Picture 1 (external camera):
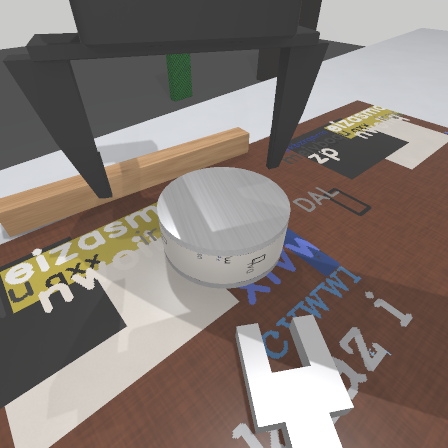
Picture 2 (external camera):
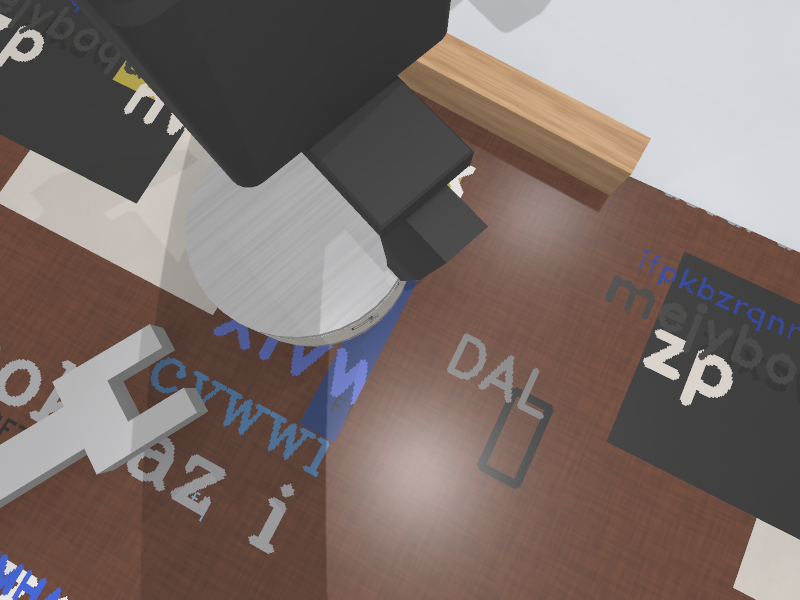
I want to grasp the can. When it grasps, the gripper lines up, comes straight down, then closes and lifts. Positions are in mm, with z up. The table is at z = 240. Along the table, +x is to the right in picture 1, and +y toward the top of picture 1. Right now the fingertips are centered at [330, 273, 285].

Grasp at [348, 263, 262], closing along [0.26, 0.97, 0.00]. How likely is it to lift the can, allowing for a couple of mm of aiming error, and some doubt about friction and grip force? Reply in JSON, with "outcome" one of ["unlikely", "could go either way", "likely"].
{"outcome": "likely"}
